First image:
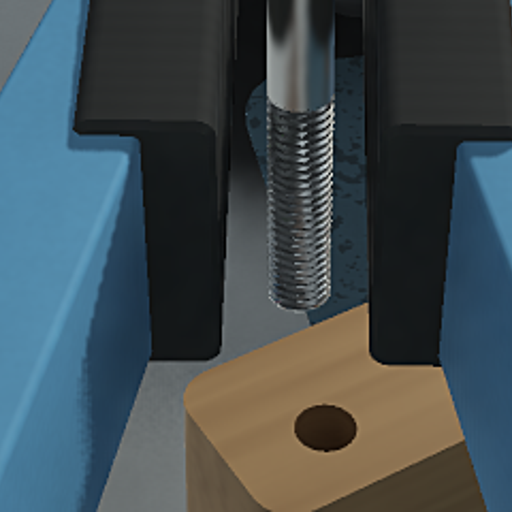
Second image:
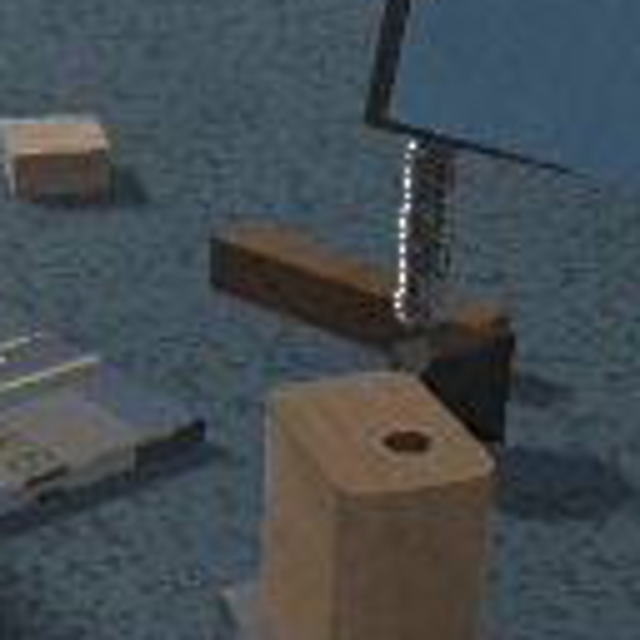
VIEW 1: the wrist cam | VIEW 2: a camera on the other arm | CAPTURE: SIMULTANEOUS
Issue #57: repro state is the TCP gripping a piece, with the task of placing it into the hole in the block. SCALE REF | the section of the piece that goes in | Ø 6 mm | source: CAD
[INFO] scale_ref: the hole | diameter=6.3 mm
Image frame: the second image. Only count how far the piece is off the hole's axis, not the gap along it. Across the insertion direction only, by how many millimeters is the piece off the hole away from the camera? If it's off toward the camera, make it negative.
-3 mm

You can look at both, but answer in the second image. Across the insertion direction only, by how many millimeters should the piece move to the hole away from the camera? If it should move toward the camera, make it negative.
+3 mm

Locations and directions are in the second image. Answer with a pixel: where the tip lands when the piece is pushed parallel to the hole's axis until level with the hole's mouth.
(411, 453)

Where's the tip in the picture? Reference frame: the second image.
(421, 316)

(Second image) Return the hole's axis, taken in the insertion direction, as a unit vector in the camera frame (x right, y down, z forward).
[-0.04, 0.83, 0.56]

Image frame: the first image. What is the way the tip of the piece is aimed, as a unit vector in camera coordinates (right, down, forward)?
[0.01, 0.84, 0.54]

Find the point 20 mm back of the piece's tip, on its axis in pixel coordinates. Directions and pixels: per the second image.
(432, 154)

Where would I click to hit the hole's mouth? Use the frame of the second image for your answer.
(408, 442)

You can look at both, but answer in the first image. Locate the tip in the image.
(299, 292)

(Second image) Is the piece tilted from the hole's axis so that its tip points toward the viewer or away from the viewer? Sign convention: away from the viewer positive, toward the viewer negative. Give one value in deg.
0.5

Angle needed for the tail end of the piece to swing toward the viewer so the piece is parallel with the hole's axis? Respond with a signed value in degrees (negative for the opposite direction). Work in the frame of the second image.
-0.5

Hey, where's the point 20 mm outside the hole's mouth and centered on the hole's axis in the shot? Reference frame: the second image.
(419, 295)

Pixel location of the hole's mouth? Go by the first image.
(325, 427)

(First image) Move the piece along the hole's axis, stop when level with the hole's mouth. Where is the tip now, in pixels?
(296, 433)

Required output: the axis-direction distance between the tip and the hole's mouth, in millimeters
19 mm
